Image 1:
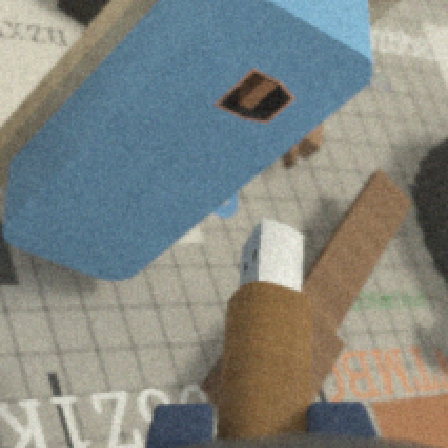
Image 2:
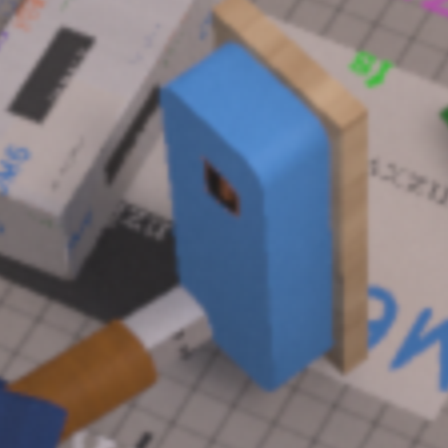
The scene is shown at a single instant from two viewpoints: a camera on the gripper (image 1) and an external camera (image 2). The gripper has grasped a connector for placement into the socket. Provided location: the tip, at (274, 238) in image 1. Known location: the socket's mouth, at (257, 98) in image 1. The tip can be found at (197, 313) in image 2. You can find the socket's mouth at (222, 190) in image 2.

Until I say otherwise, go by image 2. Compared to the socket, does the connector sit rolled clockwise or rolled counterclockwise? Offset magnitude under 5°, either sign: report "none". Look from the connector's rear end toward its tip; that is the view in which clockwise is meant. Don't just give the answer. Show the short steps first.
Across its tip, its midline runs from (186, 301) to (209, 324)
Matched to the socket, that would run from (185, 298) to (210, 328)
So it's rolled about 15° counterclockwise
Answer: Counterclockwise
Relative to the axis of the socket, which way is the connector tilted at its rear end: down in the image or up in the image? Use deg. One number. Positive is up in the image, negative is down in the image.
4
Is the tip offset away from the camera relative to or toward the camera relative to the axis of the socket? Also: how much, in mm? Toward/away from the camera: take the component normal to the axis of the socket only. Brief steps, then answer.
Image 2: tip at (197, 313), socket at (222, 190)
Image 1: tip at (274, 238), socket at (257, 98)
Let g be the gap along the axis, d the offset away from image 2's camera, and s the offset downward in image 2
s ≈ 14.2 mm
In image 2 it looks 15.1 mm out along the axis: 0.94 g + 0.34 d - 0.01 s = 15.1
In image 1 it looks 1.9 mm across the axis (right is positive): -0.92 d + 0.38 s = 1.9
Solving: g = 14.8 mm, d = 3.8 mm
Answer: Away, 3.8 mm
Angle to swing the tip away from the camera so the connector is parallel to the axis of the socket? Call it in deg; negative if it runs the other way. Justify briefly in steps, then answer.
If it were straight, the connector would be seen about 72° from end-on
It's seen about 75° from end-on
Its rear end leans 75 - 72 = 3° away from the camera, so its tip points toward the camera
Answer: 3
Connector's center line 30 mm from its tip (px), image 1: (263, 409)
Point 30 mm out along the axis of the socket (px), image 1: (262, 269)
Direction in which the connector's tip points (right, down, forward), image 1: [0.06, -0.85, 0.52]
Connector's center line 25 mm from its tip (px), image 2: (71, 391)
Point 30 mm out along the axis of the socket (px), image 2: (80, 291)
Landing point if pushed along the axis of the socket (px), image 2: (265, 263)
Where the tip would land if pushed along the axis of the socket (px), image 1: (271, 160)
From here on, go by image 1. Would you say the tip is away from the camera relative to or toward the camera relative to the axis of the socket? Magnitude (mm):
Away, 14.6 mm
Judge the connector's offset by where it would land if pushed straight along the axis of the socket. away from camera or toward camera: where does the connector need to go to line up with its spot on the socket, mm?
toward camera, 14.6 mm
